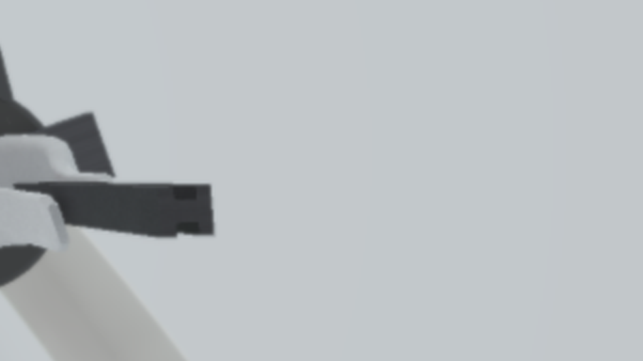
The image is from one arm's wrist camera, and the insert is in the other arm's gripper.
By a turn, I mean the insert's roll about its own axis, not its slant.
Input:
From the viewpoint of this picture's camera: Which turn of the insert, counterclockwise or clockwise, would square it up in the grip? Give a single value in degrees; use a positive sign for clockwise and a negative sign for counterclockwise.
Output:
-16

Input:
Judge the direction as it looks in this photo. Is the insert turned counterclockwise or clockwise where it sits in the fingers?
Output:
Clockwise

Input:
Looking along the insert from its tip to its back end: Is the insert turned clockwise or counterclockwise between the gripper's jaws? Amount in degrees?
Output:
Clockwise, 16 deg
